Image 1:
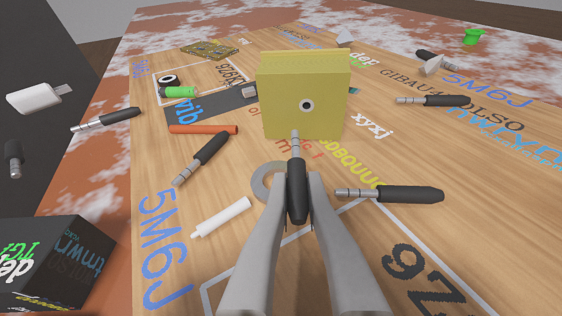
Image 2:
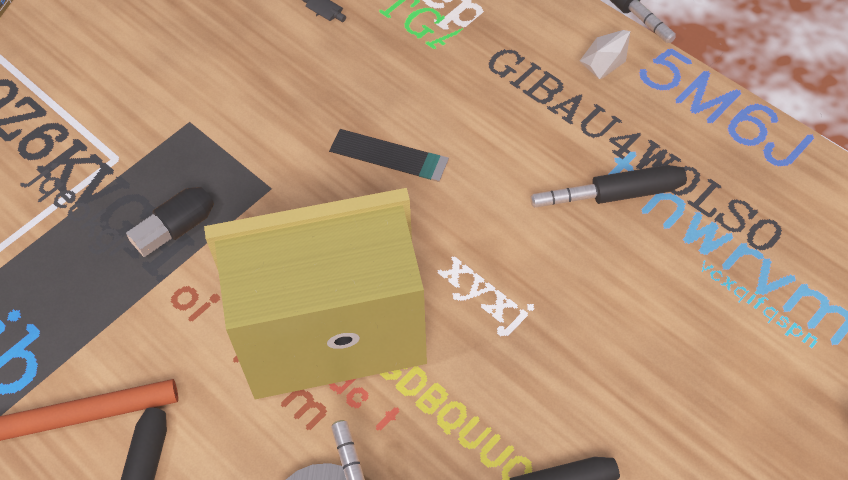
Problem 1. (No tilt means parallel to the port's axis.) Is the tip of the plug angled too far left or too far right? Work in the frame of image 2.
Too far left
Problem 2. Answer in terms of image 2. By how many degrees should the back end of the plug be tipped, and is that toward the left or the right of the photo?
5.8°, toward the left.
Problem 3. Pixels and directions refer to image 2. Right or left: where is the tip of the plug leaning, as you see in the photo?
left
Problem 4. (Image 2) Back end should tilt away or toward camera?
toward
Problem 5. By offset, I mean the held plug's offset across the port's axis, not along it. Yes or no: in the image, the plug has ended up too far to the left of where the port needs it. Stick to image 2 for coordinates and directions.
Yes
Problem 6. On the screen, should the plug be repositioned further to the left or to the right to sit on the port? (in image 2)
It should be repositioned further to the right.
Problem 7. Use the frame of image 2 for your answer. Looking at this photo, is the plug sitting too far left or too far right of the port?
It's sitting too far left.
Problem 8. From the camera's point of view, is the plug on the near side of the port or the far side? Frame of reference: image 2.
The far side.
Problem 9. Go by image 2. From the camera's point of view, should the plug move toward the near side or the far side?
Toward the near side.
